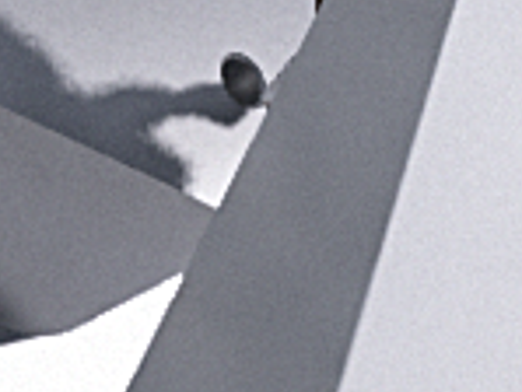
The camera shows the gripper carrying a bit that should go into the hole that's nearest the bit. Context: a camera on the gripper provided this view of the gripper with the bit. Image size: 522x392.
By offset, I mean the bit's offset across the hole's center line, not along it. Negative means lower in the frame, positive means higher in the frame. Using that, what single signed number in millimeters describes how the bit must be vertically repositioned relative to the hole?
+2.4 mm
